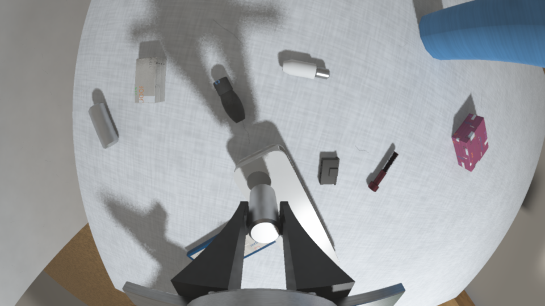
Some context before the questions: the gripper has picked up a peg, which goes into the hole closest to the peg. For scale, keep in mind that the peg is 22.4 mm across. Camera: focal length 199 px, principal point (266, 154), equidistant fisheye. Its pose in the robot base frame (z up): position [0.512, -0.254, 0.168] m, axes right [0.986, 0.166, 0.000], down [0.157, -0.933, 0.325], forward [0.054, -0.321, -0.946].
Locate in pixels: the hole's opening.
(258, 182)
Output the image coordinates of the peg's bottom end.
(262, 194)
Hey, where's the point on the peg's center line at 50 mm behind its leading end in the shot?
(264, 231)
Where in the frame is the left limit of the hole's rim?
(246, 181)
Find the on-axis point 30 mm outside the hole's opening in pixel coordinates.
(257, 199)
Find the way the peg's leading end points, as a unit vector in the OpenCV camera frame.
[-0.05, -0.33, 0.94]
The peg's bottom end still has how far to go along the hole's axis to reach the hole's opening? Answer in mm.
11.2 mm
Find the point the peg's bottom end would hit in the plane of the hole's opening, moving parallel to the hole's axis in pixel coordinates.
(262, 188)
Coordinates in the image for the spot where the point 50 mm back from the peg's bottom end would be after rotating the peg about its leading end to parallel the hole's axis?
(261, 231)
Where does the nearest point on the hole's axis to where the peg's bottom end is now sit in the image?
(258, 188)
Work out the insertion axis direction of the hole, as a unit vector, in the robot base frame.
[0.00, 0.00, -1.00]
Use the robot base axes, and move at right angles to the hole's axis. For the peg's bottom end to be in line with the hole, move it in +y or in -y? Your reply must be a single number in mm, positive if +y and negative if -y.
5.2
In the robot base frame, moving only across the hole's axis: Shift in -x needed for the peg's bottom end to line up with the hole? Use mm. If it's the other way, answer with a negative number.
4.3
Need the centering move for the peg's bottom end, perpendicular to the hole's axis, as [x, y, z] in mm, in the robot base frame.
[-4.3, 5.2, 0.0]
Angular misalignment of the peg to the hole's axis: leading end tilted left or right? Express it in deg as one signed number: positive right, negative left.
-3
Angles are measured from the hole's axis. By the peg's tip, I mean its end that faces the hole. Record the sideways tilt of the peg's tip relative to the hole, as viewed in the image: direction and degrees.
Left, 3°
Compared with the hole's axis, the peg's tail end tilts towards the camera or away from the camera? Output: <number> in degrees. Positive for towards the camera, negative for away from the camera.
0
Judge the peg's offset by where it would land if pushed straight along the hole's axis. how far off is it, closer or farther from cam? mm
farther, 5.7 mm
